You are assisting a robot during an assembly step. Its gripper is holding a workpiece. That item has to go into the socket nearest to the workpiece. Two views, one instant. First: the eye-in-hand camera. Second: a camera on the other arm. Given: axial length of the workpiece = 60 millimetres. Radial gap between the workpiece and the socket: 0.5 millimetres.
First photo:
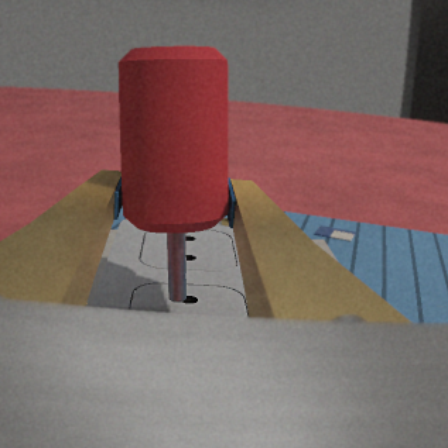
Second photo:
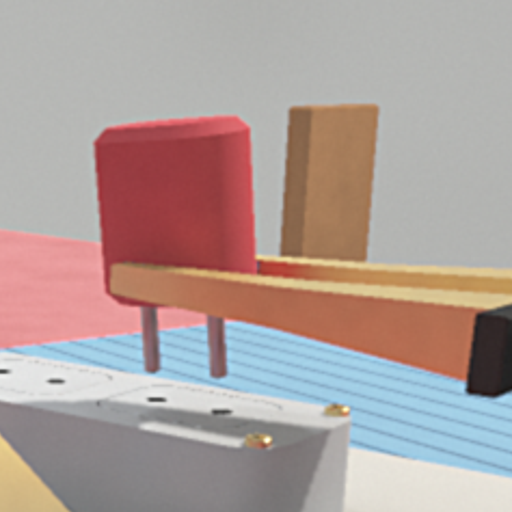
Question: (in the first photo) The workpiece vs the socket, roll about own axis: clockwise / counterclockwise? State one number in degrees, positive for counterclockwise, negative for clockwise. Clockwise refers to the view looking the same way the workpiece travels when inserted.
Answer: 0

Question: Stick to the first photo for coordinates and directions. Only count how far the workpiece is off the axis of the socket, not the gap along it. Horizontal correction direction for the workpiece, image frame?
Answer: right

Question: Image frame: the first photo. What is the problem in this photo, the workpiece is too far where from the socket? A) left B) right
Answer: A

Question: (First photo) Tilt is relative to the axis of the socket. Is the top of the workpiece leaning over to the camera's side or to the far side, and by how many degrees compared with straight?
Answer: To the far side, 4 degrees.

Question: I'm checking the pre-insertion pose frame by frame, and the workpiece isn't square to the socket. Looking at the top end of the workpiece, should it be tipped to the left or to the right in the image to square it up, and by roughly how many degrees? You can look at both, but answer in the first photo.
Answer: To the right, about 4°

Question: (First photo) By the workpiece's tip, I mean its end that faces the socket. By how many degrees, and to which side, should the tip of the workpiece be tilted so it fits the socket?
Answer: 4° to the left

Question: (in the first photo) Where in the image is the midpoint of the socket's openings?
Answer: (188, 314)

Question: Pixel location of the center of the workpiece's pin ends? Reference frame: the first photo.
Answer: (178, 286)

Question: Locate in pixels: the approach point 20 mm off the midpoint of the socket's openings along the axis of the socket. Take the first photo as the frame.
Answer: (192, 245)

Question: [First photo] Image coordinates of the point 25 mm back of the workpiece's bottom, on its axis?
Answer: (175, 192)

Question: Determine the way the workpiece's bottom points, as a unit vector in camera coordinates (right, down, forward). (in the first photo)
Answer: [0.01, 0.98, 0.21]

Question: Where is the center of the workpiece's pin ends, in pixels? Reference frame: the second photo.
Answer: (185, 374)

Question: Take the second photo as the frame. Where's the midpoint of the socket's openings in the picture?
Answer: (188, 405)

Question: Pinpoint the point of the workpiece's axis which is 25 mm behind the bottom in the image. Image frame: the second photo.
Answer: (178, 273)

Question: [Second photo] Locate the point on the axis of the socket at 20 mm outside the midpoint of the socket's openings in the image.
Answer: (192, 326)

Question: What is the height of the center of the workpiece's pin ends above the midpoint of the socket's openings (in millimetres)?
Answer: 9

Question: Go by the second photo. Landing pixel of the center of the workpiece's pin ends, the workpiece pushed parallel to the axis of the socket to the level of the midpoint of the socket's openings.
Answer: (183, 408)

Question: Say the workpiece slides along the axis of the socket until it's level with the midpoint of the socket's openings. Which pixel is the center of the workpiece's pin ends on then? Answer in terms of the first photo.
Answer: (176, 315)
